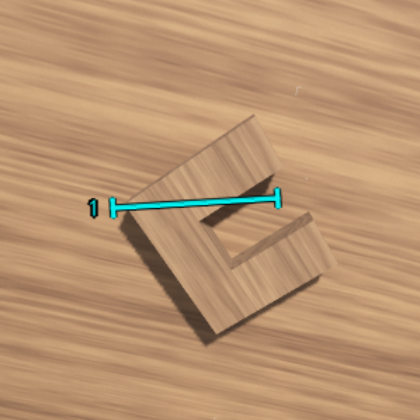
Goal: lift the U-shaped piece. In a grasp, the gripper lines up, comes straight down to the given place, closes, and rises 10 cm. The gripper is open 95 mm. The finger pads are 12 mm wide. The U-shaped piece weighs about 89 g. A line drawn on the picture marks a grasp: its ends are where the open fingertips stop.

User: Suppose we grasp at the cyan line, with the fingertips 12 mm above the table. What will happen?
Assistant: It's held firmly, and lifts cleanly.
